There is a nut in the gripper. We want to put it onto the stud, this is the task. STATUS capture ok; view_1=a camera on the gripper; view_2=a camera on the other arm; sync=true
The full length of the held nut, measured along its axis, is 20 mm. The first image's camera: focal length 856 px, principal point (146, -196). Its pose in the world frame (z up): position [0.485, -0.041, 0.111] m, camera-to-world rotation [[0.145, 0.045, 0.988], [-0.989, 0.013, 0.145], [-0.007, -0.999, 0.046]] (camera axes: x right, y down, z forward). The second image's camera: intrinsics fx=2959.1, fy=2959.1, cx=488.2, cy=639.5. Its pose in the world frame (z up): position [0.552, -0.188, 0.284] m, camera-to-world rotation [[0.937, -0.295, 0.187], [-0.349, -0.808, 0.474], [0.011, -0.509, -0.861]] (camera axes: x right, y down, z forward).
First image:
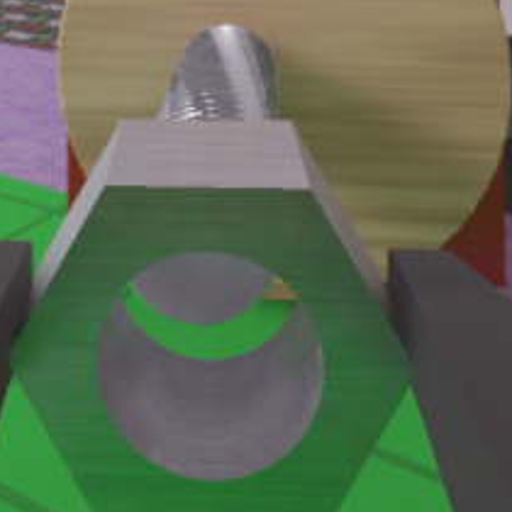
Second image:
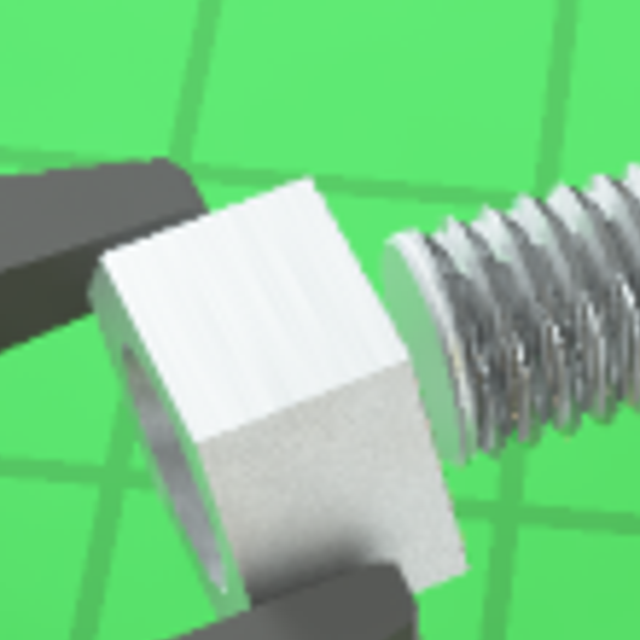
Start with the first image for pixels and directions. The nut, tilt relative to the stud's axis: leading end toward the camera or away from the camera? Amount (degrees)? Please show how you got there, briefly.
Leading end at (207, 265)
20 mm back along its center line: (208, 363)
If it were straight, that would be at (193, 355)
The difference has a component of 4.2 px away from the camera
At about 9.33 px/mm, that's 4.2 / 9.33 = 0.5 mm
Its tail end leans asin(0.5 / 20) = 1° that way, so its leading end points toward the camera
Answer: Toward, 1°

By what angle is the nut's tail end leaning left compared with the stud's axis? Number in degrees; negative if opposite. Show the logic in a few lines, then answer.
Leading end at (207, 265)
20 mm back along its center line: (208, 363)
If it were straight, that would be at (193, 355)
The difference has a component of 16.0 px right
At about 9.39 px/mm, that's 16.0 / 9.39 = 1.7 mm
Its tail end leans asin(1.7 / 20) = 5° that way, so its leading end points left
Answer: -5
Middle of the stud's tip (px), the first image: (196, 243)
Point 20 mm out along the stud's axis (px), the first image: (180, 323)
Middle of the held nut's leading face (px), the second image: (373, 388)
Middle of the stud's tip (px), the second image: (419, 354)
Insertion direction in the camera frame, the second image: [0.94, -0.30, 0.19]
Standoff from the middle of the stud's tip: 5.4 mm
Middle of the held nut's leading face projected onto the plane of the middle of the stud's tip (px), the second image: (426, 372)
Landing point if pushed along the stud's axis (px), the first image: (210, 246)

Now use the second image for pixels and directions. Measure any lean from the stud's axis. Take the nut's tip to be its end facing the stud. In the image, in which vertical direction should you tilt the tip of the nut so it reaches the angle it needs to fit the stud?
Down

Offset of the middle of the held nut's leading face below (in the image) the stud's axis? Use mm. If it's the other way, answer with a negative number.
1.8

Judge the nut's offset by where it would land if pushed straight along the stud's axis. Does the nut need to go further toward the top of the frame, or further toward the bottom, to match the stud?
Further toward the top
